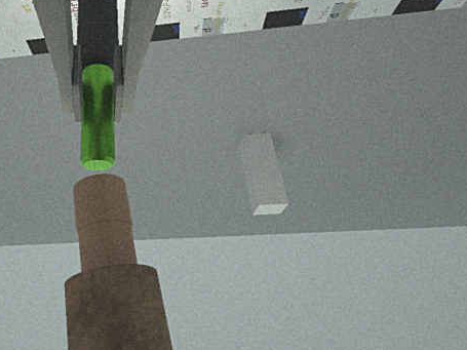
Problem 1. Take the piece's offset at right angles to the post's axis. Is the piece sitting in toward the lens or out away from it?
in

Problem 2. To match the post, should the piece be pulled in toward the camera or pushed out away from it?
Pushed out

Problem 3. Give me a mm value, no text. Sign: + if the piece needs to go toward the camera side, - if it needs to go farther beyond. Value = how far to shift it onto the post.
-5

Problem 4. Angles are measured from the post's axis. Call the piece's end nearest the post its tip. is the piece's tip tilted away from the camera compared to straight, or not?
yes

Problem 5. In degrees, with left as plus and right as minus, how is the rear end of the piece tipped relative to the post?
-6°

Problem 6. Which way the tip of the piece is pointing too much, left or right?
It points too much to the left.

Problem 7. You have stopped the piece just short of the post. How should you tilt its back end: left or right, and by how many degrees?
Left, 6°
